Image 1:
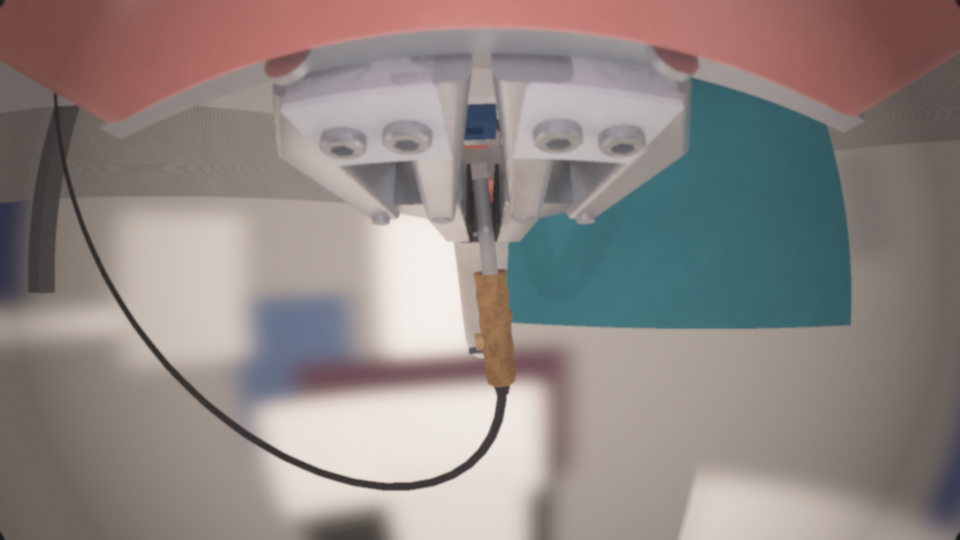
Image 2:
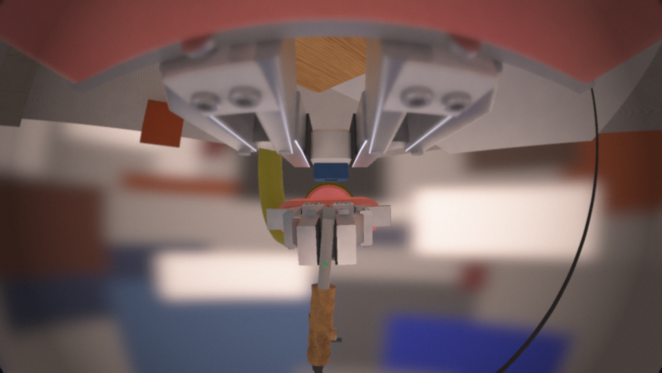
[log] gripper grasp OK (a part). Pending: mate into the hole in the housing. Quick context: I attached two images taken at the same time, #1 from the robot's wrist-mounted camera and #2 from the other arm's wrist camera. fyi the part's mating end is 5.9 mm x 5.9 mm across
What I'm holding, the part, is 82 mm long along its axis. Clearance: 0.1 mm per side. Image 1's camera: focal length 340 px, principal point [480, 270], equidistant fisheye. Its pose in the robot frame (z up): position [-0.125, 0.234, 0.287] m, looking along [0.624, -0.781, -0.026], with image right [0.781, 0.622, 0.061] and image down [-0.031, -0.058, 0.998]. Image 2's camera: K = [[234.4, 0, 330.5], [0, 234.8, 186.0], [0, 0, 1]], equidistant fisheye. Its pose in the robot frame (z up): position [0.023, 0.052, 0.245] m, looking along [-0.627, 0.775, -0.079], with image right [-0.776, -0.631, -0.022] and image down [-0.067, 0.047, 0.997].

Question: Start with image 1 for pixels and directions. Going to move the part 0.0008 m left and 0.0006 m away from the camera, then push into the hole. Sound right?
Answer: Not yet. Tilt the part's rear end 4° left and 9° towards the camera, pivoting on its tip. Then make that move, and push it straight in.
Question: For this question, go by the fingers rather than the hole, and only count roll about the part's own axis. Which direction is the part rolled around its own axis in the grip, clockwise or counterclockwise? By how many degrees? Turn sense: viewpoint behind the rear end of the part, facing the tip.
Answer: Can't tell exactly from this view: probably between 7° clockwise and 22° counterclockwise. I'd look again from closer, or from another side.
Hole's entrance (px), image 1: [474, 131]
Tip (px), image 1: [477, 164]
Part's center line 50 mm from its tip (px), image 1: [493, 301]
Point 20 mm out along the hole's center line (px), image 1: [476, 181]
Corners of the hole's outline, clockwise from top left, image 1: [465, 128], [482, 127], [482, 134], [466, 135]
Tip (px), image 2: [329, 207]
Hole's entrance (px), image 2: [330, 180]
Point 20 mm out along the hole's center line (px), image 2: [330, 220]
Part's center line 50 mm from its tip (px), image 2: [322, 306]
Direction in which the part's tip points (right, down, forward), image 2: [0.07, -0.97, 0.22]
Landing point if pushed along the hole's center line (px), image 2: [329, 180]
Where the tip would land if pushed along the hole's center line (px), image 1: [476, 130]
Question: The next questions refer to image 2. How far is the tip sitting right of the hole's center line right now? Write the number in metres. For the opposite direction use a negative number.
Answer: -0.0008
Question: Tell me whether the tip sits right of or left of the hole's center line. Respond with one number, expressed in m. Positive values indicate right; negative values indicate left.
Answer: -0.0008
